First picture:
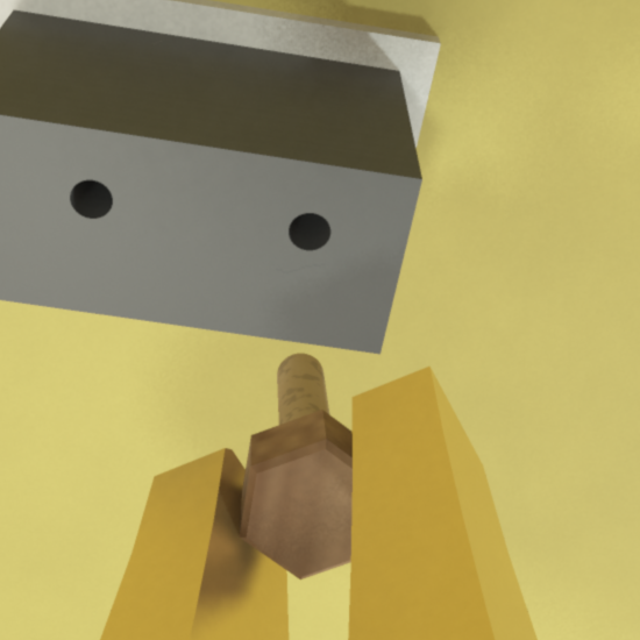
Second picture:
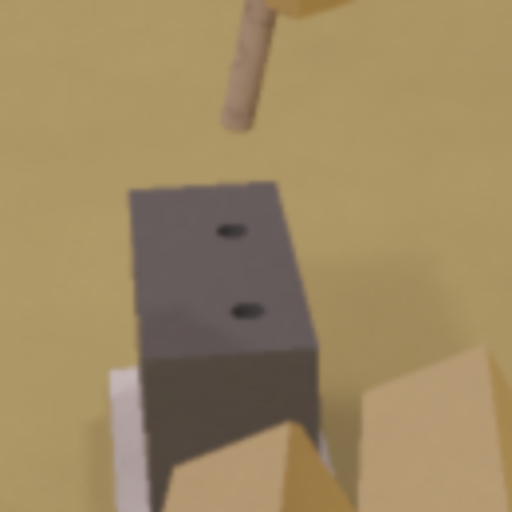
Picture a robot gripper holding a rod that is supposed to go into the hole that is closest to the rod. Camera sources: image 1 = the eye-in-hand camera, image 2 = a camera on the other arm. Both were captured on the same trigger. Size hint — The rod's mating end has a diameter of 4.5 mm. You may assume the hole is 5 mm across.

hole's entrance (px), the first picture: (309, 231)
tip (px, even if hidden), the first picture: (300, 372)
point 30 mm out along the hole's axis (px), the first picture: (310, 377)
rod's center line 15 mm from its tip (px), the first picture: (306, 439)
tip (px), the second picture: (235, 127)
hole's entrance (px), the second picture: (248, 311)
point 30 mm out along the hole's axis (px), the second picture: (242, 116)
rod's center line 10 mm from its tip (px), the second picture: (250, 59)
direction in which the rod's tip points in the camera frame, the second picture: [-0.21, 0.89, 0.40]
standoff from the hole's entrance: 2.80 cm
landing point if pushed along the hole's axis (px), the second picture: (240, 308)
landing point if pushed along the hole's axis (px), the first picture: (301, 237)
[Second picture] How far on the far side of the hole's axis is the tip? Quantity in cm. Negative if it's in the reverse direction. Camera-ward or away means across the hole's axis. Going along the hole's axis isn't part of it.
0.08
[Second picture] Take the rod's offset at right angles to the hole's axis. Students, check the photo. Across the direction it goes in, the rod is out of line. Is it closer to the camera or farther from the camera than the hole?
Farther
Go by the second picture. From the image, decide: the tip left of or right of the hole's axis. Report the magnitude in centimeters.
0.10 cm left
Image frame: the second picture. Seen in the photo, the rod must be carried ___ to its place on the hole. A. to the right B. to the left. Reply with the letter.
A
